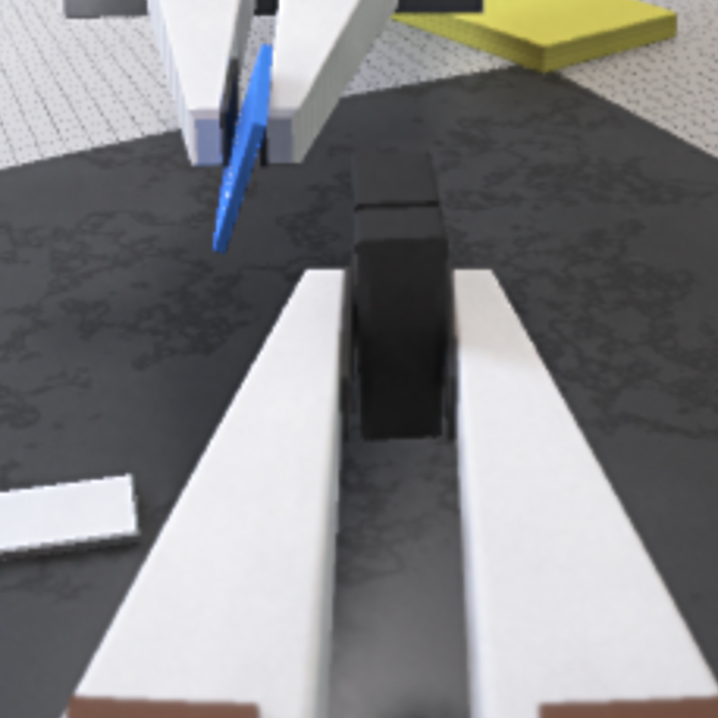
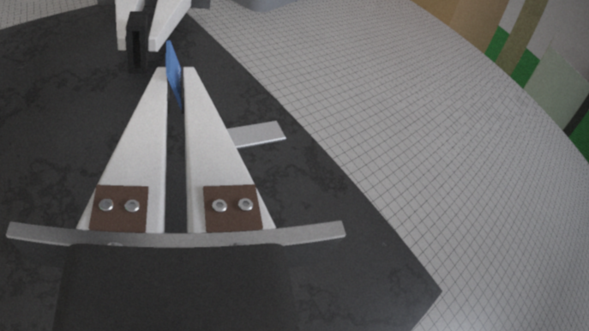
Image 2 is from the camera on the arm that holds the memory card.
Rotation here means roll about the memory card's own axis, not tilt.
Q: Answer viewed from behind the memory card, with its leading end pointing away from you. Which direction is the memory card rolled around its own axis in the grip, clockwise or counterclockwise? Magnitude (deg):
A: Counterclockwise, 18 degrees
